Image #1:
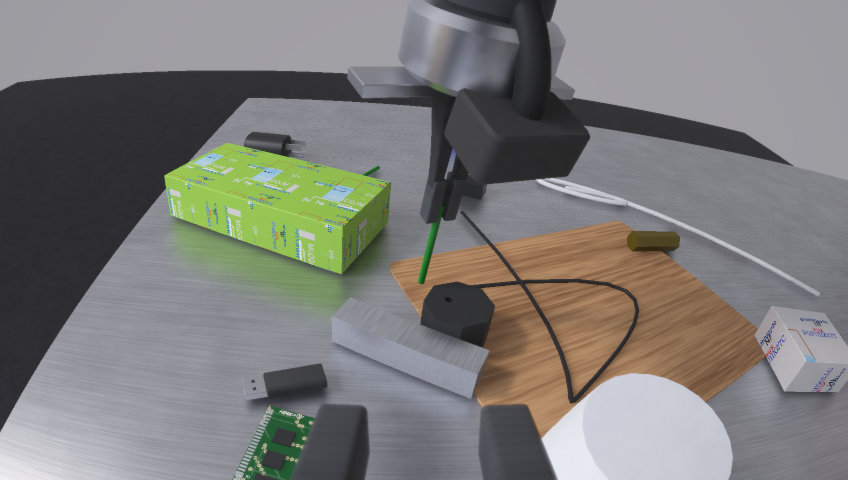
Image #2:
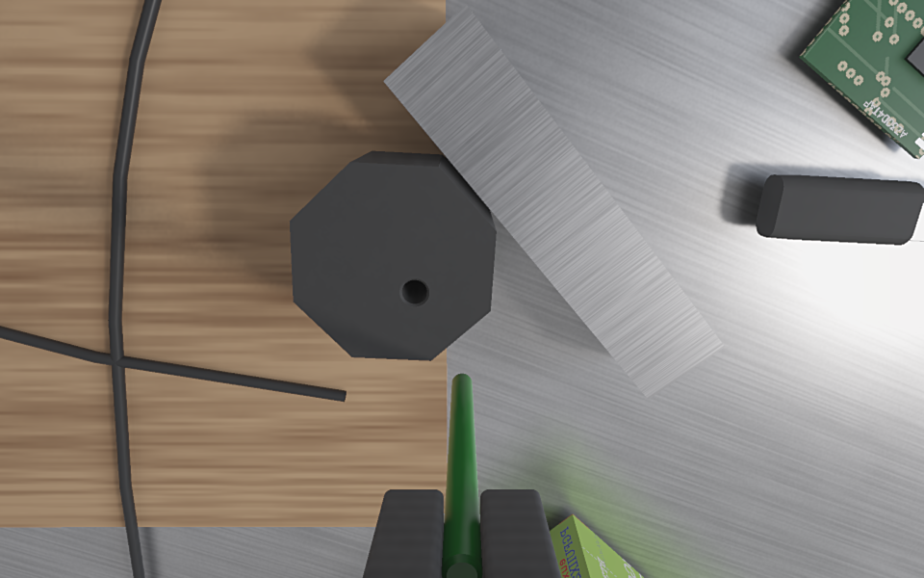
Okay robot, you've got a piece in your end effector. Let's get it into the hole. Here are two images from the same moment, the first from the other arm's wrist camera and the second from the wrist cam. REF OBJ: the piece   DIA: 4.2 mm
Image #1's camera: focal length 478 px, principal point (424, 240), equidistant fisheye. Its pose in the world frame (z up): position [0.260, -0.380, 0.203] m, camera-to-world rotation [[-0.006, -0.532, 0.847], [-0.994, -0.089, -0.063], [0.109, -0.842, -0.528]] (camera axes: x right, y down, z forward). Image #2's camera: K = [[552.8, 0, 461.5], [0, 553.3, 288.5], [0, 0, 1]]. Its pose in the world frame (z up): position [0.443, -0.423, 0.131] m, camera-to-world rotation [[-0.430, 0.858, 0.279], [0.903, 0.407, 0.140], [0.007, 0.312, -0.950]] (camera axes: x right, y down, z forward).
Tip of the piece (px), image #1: (421, 282)
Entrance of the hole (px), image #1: (449, 299)
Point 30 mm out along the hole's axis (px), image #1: (457, 257)
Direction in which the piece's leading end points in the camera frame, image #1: [-0.18, 0.75, 0.63]
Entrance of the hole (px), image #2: (414, 292)
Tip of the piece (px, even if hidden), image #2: (462, 382)
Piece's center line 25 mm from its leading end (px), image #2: (462, 432)
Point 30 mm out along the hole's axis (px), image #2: (399, 358)
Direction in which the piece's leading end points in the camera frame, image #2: [0.00, -0.16, 0.99]
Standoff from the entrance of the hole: 0 mm
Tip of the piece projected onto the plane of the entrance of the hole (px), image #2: (461, 381)
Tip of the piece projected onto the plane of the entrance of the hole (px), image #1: (420, 282)
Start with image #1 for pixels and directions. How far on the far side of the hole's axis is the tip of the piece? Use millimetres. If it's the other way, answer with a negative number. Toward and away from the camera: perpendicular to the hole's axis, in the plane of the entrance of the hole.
+11
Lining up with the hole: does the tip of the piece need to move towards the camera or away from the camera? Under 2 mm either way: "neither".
Towards
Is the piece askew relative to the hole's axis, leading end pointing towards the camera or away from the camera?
Away
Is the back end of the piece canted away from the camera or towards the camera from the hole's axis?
Towards
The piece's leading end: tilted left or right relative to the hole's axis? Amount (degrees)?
5.1 deg left
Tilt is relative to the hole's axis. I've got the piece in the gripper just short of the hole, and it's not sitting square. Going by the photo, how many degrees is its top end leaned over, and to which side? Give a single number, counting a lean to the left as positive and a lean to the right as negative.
-5.1°
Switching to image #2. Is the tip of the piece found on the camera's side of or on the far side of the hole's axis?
Far side
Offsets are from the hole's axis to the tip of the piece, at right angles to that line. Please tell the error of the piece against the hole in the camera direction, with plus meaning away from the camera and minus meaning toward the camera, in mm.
+19 mm
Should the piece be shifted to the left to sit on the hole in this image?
Yes
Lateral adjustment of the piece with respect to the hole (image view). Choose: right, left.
Left
